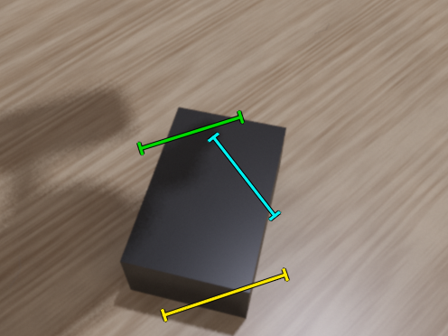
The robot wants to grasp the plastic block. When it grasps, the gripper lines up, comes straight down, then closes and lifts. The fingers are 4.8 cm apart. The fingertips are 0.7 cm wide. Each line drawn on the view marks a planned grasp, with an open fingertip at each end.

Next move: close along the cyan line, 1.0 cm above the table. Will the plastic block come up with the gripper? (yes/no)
no
